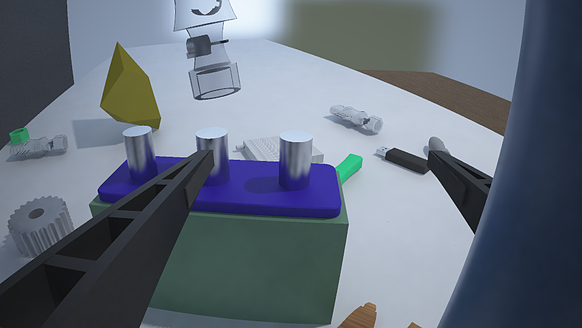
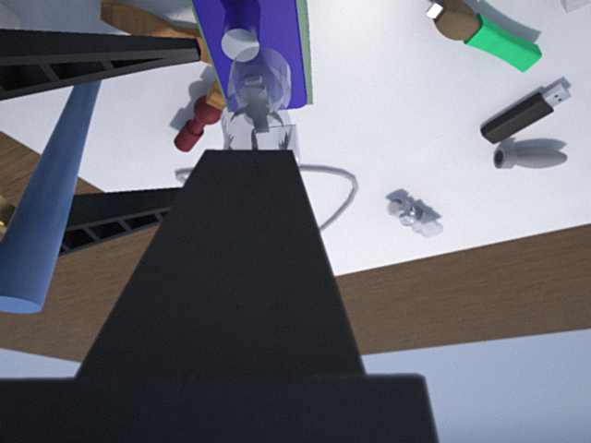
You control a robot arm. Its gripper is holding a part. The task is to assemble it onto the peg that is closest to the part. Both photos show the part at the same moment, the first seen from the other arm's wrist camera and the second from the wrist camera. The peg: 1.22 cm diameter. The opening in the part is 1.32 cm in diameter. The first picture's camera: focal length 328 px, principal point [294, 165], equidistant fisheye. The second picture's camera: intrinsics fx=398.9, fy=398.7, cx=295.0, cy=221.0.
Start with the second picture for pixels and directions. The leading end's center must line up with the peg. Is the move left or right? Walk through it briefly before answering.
Leading end at [260, 74], peg at [240, 45]
Gap along the axis ≈ 13.4 mm
Pushed straight on, it lands at [261, 46]
Its miss has a component of 21.6 px right
Scale that way ≈ 3.09 px/mm
Offset = 21.6 / 3.09 = 7.0 mm
Answer: Left
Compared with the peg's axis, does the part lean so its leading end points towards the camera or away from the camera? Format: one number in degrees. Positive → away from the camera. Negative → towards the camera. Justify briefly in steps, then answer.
If it were straight, the part would be seen about 40° from end-on
It's seen about 30° from end-on
Its rear end leans 40 - 30 = 10° towards the camera, so its leading end points away from the camera
Answer: 10
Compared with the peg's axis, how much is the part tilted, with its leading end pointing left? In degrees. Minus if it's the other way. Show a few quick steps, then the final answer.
Leading end at [260, 74]
30 mm back along its center line: [256, 135]
If it were straight, that would be at [257, 149]
The difference has a component of 2.7 px left
At about 3.75 px/mm, that's 2.7 / 3.75 = 0.7 mm
Its rear end leans asin(0.7 / 30) = 1° that way, so its leading end points right
Answer: -1
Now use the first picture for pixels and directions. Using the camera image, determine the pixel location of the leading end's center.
[217, 93]
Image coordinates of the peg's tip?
[211, 132]
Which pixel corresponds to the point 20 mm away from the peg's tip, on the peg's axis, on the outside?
[208, 80]
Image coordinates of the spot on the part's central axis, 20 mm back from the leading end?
[207, 41]
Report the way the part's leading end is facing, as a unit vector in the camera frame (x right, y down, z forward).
[0.13, 0.90, 0.42]
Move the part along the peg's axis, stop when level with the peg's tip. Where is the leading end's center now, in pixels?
[218, 126]
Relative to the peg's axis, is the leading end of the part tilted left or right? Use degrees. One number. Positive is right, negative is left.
9
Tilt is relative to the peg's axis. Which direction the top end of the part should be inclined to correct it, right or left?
It should be inclined to the right.
